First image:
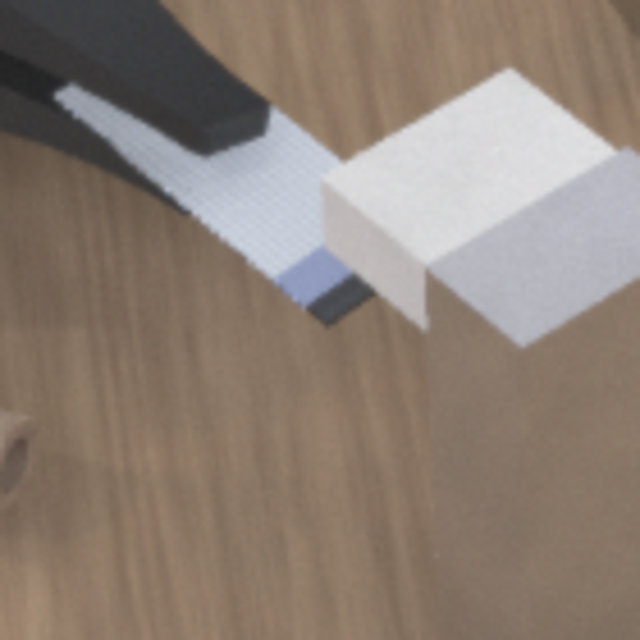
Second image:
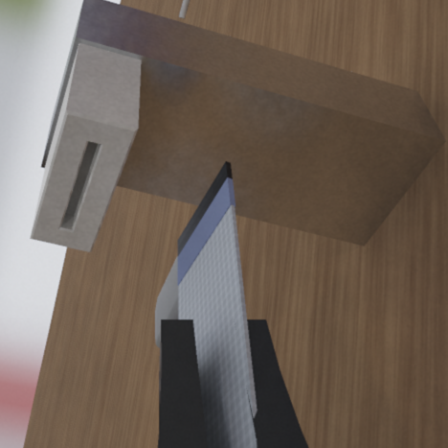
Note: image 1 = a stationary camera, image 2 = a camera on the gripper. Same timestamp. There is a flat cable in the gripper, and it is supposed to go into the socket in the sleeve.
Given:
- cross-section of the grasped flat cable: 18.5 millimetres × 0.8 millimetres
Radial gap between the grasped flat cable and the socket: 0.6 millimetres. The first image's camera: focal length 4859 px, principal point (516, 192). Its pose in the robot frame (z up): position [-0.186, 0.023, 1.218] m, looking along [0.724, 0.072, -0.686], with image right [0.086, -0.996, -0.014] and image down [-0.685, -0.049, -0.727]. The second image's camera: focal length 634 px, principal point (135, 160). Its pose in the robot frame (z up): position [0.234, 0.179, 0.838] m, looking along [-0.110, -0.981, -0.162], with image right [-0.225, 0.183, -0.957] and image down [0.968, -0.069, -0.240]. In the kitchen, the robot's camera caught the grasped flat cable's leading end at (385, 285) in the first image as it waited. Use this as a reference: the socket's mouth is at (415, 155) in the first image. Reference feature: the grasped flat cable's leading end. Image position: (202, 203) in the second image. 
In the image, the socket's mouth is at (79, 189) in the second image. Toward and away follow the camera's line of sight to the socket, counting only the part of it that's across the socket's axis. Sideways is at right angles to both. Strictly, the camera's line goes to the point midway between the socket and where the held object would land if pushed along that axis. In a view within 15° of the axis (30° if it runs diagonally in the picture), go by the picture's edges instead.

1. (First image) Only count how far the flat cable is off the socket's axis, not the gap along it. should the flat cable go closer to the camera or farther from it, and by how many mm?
closer to the camera, 14.1 mm
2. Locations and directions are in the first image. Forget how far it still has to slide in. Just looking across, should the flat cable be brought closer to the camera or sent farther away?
closer
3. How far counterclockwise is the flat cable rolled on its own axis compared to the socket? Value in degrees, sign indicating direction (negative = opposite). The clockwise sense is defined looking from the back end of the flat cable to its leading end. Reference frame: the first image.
-4
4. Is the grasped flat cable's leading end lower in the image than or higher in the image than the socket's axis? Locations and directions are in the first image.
Lower
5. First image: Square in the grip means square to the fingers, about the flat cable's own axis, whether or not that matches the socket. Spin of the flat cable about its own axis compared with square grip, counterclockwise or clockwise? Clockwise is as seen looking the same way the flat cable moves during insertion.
Clockwise
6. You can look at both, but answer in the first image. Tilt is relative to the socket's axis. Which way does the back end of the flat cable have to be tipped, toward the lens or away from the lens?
Away from the lens
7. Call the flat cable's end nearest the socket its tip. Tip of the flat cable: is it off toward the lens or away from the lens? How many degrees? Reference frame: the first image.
Away from the lens, 2°
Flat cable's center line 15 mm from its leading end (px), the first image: (305, 219)
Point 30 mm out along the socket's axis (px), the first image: (258, 27)
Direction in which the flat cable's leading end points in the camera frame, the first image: [0.67, 0.53, -0.53]
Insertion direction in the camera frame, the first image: [0.65, 0.52, -0.56]
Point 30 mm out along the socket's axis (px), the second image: (56, 349)
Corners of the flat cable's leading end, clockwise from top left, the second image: (225, 161), (230, 162), (181, 241), (177, 240)
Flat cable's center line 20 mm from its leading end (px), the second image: (207, 300)
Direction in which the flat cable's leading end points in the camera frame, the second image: [0.05, -0.61, 0.79]
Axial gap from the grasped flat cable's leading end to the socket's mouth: 1.2 mm
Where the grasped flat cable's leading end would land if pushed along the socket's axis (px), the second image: (202, 198)
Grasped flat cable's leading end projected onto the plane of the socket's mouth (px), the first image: (392, 290)
